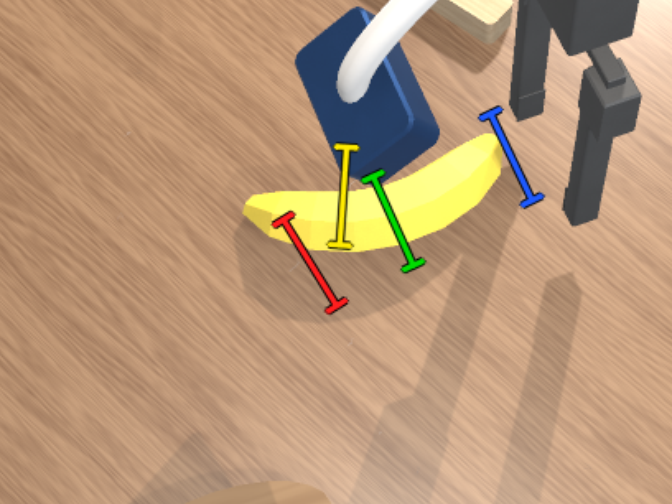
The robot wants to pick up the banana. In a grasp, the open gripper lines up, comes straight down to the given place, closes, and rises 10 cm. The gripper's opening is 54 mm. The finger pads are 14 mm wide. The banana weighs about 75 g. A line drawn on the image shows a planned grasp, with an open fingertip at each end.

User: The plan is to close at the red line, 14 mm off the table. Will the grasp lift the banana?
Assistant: No.
